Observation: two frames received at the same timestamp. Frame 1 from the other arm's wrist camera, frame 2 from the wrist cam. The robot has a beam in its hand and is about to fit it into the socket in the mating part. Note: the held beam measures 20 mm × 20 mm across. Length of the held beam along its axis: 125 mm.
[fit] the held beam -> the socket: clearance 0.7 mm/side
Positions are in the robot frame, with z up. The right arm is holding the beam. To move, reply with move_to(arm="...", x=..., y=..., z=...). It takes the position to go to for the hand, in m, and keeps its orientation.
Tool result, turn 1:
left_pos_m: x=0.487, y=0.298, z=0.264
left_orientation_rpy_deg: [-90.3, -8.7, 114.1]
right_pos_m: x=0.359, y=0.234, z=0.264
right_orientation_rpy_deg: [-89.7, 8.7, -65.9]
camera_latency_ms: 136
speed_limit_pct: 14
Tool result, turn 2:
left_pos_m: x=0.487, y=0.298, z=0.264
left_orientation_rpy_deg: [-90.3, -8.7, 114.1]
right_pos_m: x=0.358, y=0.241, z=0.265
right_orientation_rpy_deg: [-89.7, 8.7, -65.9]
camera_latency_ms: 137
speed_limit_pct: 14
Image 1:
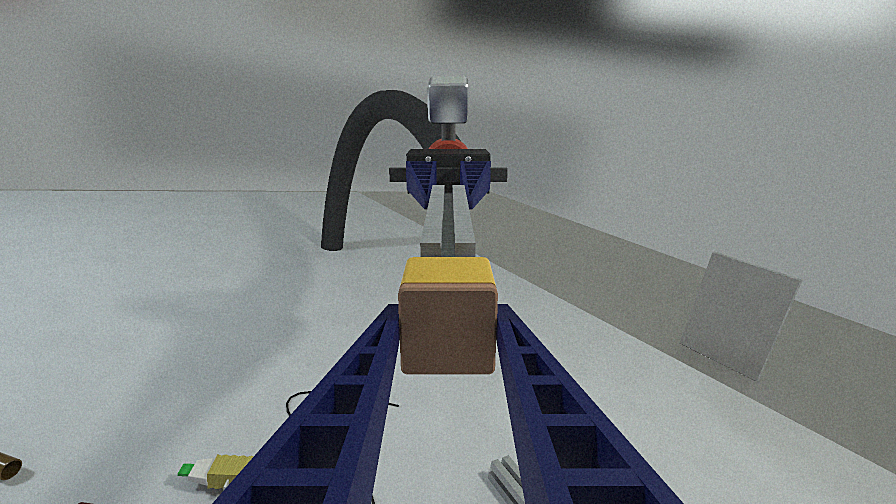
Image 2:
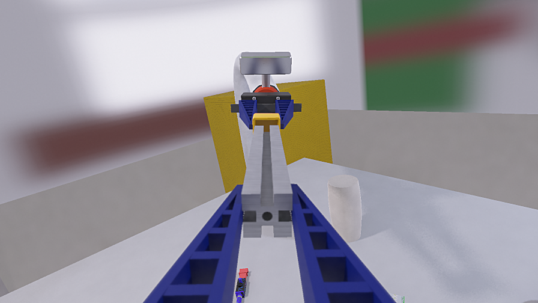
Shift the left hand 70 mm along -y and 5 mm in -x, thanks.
move_to(arm="left", x=0.482, y=0.228, z=0.264)
